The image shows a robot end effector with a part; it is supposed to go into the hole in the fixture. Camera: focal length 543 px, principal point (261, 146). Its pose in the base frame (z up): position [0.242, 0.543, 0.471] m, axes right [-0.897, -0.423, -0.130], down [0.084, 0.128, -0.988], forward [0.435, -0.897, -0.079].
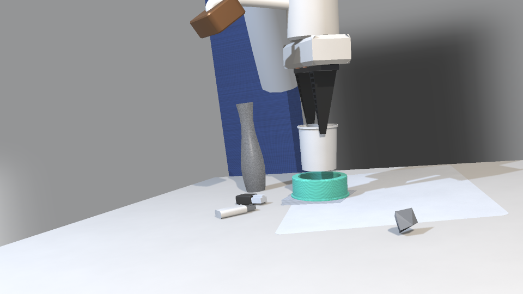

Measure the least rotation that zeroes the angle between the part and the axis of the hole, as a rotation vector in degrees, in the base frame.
[0, 0, 0]
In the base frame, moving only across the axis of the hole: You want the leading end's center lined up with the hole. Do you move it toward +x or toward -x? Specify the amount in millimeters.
0 mm
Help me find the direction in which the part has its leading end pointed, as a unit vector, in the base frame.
[0.09, 0.00, -1.00]
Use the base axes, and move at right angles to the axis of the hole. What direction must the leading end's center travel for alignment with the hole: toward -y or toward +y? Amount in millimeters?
Unclear from this view: probably between 8 mm -y and 6 mm +y. A closer look or another angle would help.
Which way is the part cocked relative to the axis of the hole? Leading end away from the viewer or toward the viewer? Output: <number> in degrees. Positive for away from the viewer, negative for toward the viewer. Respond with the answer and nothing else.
0
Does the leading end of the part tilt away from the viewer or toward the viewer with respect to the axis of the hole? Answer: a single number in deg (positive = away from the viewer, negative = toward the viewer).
0
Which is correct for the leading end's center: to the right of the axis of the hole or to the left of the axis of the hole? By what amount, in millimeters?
0 mm
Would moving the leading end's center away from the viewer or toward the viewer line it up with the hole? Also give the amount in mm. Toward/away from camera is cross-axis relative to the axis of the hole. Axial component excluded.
Hard to tell from this view: somewhere between 5 mm toward and 23 mm away. I'd look again from closer, or from another side.
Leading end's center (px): (319, 168)
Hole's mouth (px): (319, 175)
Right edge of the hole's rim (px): (341, 174)
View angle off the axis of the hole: 80°
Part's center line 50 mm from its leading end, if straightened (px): (317, 126)
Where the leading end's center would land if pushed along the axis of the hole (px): (319, 175)
